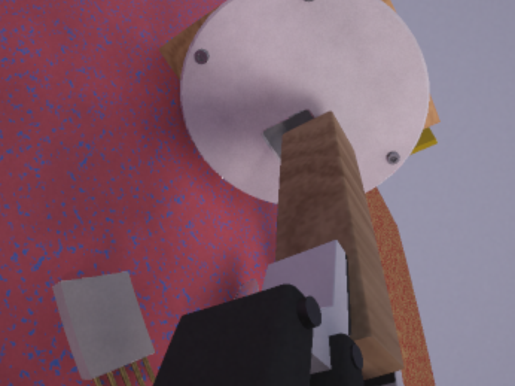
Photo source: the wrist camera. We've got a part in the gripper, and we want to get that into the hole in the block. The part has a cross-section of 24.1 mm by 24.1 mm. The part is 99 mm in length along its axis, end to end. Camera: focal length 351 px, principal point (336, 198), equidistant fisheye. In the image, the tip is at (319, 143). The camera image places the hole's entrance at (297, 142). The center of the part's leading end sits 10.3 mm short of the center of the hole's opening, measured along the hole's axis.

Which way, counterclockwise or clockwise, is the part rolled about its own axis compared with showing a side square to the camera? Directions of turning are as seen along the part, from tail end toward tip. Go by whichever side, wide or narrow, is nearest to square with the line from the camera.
counterclockwise
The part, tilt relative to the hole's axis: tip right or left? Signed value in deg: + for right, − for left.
-3
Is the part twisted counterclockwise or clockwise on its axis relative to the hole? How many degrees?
0°
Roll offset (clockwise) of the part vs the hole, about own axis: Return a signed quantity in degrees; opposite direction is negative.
0
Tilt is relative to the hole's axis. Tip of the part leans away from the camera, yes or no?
No
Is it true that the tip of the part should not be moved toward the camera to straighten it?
Yes
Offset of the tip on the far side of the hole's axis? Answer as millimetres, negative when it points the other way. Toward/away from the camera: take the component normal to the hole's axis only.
-5.3
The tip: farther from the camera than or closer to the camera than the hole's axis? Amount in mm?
closer, 5.3 mm
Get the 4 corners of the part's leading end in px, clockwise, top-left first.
(281, 135), (331, 109), (355, 152), (308, 174)
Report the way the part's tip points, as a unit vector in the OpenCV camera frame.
[-0.09, -0.64, 0.76]
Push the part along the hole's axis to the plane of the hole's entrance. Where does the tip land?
(319, 133)
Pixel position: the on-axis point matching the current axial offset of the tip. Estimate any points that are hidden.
(296, 153)
